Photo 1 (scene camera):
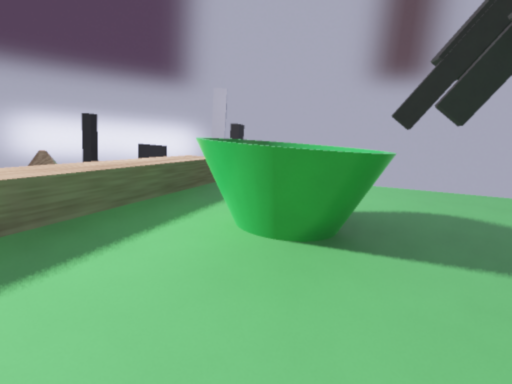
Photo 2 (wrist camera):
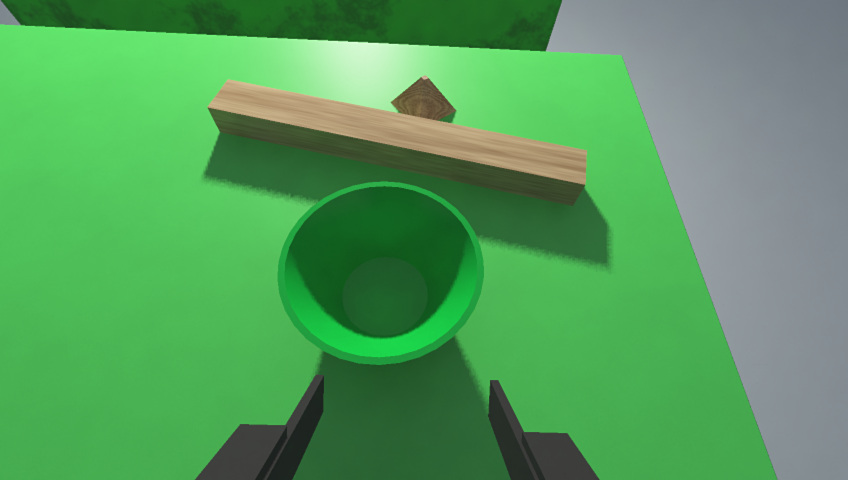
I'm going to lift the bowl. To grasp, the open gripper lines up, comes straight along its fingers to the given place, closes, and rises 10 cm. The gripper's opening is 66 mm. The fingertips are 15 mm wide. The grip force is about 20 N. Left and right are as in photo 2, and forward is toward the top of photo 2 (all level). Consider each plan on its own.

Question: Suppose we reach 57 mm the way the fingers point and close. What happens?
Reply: A finger hits the bowl on the way in.

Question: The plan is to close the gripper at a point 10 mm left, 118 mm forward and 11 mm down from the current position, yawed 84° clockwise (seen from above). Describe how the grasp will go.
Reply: The fingers miss it, and close on air.

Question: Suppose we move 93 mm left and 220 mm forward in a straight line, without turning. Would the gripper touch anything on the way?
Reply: No

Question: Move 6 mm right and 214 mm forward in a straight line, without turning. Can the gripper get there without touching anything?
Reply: Yes

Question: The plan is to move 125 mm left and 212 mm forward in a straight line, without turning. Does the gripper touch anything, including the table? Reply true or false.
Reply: false
